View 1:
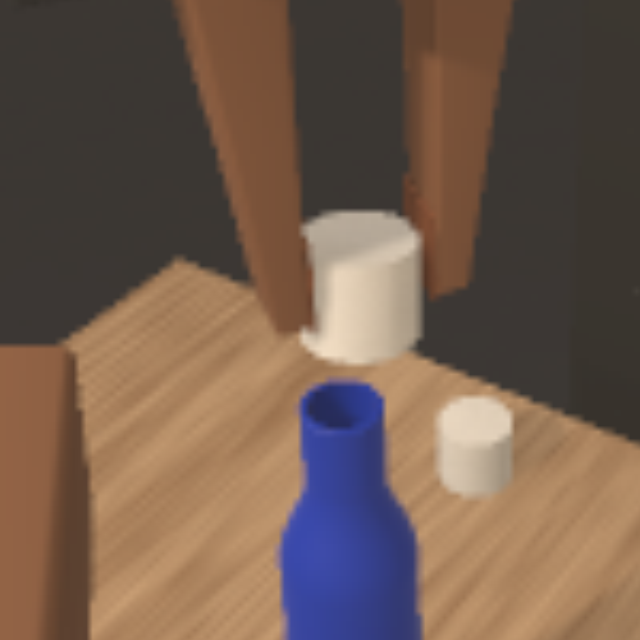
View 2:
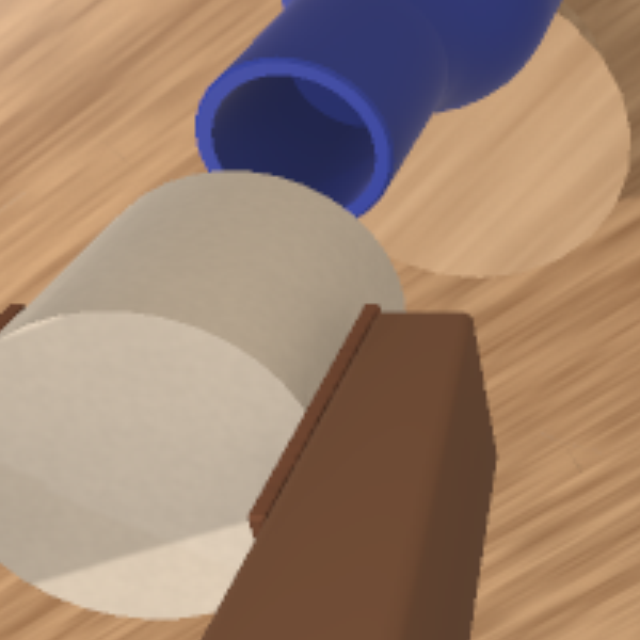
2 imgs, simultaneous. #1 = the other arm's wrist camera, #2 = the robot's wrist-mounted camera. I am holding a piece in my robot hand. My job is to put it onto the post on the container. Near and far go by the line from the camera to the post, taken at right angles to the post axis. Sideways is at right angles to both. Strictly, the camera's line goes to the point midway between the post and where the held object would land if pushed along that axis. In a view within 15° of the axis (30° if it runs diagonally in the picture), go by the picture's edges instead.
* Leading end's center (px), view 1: (359, 333)
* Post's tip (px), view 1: (341, 405)
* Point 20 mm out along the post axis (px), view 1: (337, 325)
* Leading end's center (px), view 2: (252, 306)
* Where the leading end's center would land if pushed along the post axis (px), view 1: (362, 411)
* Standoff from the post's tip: 19.5 mm
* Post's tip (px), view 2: (294, 147)
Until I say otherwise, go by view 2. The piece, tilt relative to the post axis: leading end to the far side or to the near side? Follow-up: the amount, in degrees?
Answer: 6° to the far side
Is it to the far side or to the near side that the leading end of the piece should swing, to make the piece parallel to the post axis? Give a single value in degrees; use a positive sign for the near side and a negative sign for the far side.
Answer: +6
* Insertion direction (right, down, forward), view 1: [0.03, 0.87, 0.49]
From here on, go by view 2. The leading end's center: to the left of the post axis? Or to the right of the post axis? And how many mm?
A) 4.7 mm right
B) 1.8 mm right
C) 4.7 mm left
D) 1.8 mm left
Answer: A
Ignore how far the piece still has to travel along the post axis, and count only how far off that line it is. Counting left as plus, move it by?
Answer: 4.7 mm
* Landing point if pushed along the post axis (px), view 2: (338, 181)
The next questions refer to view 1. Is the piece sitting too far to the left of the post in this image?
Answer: No
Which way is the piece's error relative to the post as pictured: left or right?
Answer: Right
